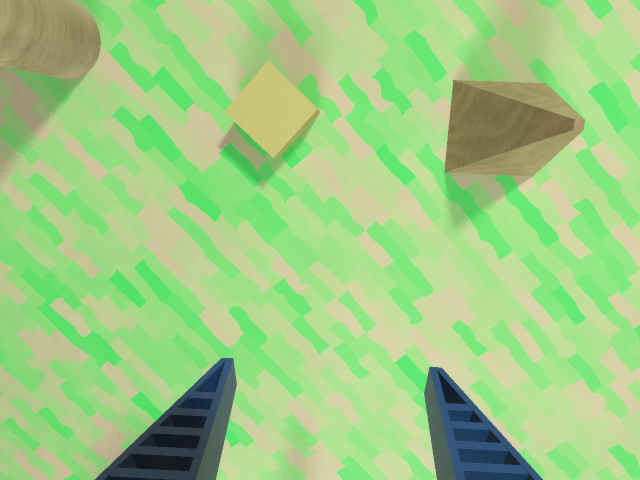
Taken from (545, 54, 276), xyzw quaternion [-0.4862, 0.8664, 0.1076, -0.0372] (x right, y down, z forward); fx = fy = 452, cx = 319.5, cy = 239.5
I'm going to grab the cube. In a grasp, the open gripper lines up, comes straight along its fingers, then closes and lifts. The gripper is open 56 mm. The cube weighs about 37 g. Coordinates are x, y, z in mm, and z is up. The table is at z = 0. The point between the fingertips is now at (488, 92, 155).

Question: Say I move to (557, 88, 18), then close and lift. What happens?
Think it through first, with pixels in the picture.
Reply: Open fingertips: (226, 149) and (325, 152)
Their height above the table: 18 mm
Way in: clear.
The fingers overlap it by 17 mm from their tips.
They meet a corner or a slope.
That's too steep for friction to hold.
Answer: It slips out as the fingers close.

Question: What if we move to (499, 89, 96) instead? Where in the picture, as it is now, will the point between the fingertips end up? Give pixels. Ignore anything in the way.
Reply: (324, 278)

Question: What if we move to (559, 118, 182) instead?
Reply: (53, 237)

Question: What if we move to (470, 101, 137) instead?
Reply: (335, 401)

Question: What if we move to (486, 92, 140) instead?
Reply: (333, 354)

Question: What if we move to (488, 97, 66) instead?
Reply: (324, 285)

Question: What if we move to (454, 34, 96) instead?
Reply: (493, 302)

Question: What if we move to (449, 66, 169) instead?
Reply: (484, 470)
